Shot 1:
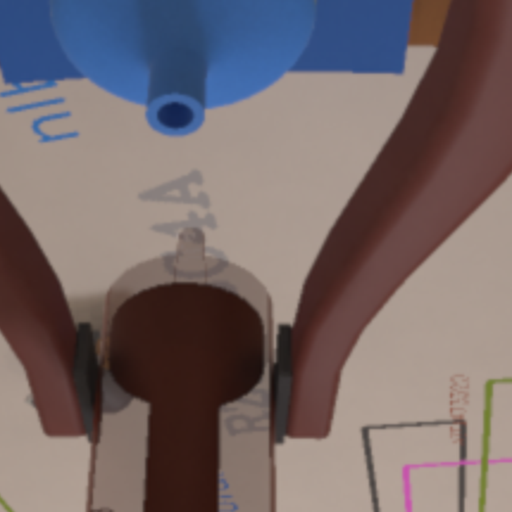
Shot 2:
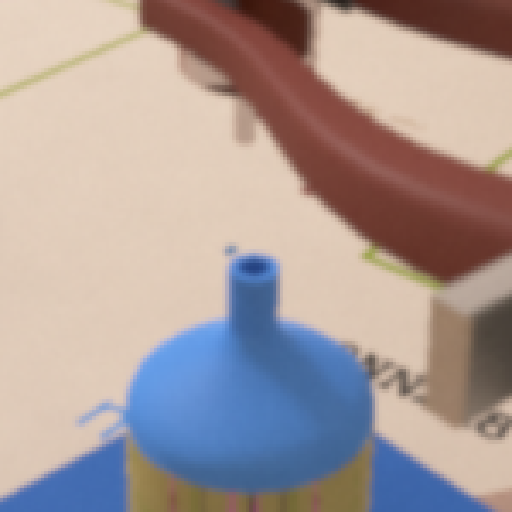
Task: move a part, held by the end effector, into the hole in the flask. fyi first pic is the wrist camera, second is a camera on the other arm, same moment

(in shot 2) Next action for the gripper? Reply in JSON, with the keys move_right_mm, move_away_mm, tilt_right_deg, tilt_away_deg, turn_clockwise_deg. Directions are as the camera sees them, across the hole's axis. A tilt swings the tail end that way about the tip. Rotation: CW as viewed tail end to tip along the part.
{"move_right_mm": 2.2, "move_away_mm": 3.0, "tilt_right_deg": -2, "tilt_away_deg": 2, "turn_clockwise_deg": 0}
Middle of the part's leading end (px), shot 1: x=191, y=236
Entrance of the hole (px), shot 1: x=175, y=115
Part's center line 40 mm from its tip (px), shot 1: x=182, y=462
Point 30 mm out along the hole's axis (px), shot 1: x=167, y=247
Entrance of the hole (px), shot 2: x=254, y=267
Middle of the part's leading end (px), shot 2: x=244, y=140
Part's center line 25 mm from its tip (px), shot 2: x=250, y=11
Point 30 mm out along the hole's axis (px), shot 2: x=256, y=124
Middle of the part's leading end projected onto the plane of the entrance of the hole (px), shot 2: x=242, y=275
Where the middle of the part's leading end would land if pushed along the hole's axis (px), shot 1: x=197, y=111
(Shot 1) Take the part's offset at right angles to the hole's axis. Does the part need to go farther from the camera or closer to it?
Farther from the camera, by 1.1 mm.
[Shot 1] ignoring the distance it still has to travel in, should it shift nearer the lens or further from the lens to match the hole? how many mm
further from the lens, 1.1 mm
